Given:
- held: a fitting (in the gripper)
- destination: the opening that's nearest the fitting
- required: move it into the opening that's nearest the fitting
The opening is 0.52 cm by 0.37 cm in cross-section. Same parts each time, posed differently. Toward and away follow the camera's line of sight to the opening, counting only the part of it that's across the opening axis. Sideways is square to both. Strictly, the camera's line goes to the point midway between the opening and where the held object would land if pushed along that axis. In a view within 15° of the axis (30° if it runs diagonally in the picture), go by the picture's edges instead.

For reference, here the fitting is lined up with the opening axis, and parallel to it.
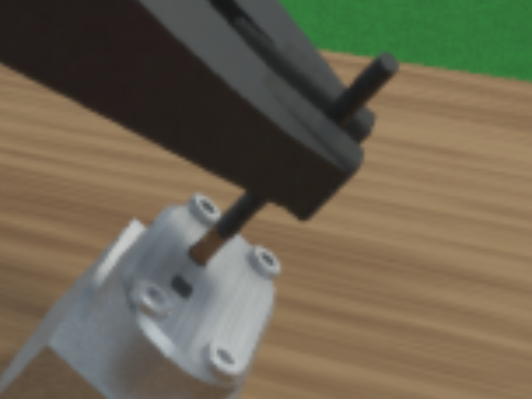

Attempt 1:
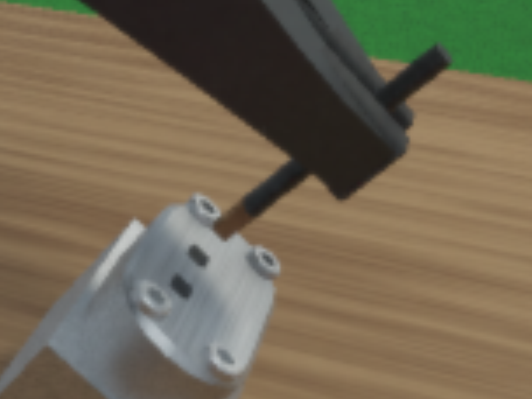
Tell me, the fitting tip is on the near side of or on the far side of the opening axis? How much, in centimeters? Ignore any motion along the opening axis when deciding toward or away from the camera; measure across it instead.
0.18 cm to the near side
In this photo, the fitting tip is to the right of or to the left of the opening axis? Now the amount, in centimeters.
0.03 cm left
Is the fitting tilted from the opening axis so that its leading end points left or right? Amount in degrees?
7° left
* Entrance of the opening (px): [198, 255]
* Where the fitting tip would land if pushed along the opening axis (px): [193, 257]
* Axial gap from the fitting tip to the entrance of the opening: 0.63 cm

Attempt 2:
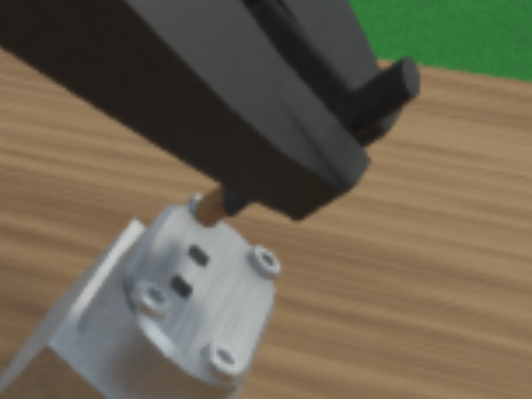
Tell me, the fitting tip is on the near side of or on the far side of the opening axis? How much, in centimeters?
0.12 cm to the far side
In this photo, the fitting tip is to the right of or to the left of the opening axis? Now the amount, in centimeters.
0.40 cm left
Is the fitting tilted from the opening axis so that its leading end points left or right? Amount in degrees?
10° left
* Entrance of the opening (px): [198, 255]
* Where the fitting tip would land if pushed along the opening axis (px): [182, 235]
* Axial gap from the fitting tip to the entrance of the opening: 0.51 cm

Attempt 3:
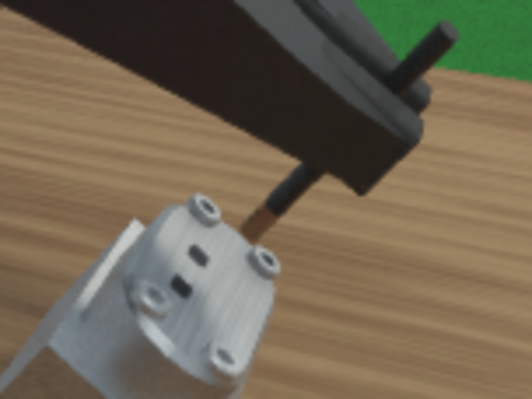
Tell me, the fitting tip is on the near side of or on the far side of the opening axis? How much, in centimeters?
0.25 cm to the near side
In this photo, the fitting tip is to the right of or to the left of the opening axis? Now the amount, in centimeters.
0.29 cm right
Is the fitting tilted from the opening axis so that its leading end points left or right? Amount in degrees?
0°
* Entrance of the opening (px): [198, 255]
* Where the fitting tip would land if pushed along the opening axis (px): [207, 273]
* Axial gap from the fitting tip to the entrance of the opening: 0.98 cm

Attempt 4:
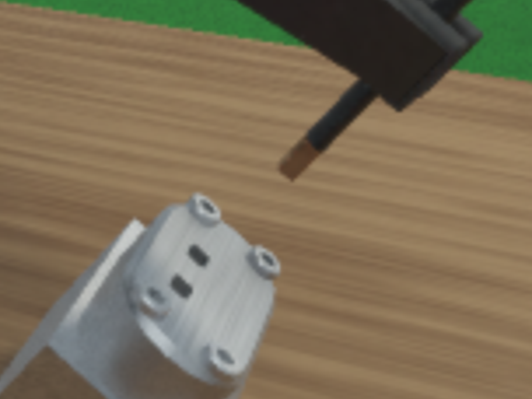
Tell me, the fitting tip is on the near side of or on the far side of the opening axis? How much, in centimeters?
0.30 cm to the near side
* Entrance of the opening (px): [198, 255]
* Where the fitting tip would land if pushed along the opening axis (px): [195, 263]
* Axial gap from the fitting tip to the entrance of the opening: 2.14 cm

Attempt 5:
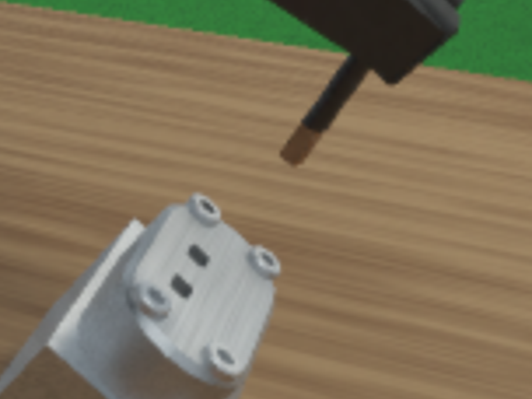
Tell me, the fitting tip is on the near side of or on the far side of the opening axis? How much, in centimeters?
0.26 cm to the near side
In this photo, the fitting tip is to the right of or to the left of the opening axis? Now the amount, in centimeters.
0.04 cm left
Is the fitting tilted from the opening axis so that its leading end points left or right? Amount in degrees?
8° right
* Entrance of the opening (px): [198, 255]
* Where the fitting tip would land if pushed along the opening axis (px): [191, 259]
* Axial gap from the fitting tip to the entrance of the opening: 2.31 cm
